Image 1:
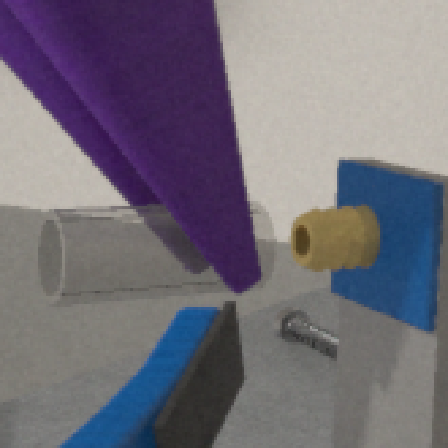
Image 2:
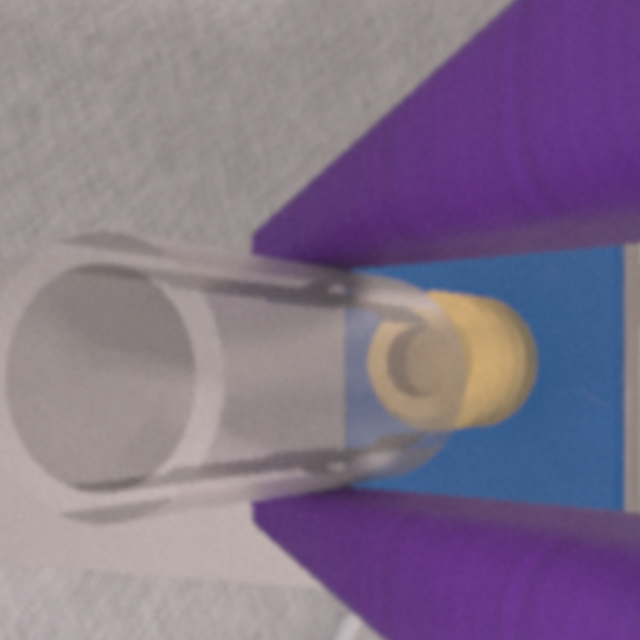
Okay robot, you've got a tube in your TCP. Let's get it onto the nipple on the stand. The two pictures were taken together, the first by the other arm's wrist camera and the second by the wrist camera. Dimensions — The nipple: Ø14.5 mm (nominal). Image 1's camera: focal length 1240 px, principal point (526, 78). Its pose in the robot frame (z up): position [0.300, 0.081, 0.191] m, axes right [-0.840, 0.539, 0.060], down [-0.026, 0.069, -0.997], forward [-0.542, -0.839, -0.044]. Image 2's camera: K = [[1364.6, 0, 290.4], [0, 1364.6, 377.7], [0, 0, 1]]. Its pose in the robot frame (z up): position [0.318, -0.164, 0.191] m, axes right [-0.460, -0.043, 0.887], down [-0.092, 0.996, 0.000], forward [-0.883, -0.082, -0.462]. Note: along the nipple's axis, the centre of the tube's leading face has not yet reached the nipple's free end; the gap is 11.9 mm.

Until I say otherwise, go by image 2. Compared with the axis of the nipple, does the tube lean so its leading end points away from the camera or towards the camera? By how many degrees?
0 degrees

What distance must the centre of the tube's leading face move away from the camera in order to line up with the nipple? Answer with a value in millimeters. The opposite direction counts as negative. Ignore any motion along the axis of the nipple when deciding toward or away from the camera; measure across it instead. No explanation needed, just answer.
0.0
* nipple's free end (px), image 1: (301, 240)
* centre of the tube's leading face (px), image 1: (256, 245)
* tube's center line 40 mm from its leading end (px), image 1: (70, 256)
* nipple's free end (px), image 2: (419, 361)
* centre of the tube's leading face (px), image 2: (371, 378)
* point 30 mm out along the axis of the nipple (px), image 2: (279, 361)
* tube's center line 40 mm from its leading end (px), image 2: (131, 378)
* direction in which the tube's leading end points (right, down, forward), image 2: [0.46, 0.00, 0.89]
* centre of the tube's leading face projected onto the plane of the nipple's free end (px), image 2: (419, 377)
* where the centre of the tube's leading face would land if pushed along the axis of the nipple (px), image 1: (305, 241)
